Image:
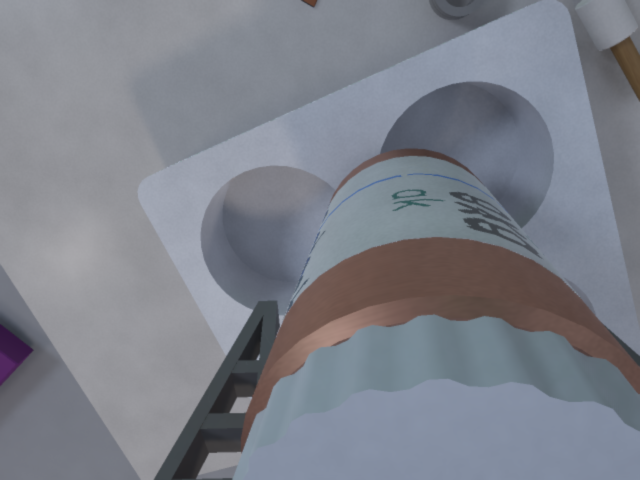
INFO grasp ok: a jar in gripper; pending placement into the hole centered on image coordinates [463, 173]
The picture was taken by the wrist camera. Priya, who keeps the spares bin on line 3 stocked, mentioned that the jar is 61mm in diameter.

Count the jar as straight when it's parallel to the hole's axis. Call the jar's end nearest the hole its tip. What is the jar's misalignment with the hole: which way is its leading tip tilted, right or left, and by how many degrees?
Right, 4 degrees
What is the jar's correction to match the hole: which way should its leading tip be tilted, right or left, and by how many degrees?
Left, 4 degrees
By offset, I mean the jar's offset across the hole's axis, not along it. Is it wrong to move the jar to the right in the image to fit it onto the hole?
No
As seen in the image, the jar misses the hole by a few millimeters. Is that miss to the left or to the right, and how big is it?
To the left, 20 mm
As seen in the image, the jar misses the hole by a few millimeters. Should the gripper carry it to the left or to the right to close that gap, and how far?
To the right, 20 mm
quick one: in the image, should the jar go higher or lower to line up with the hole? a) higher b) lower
a
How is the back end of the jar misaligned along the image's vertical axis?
Tilted down
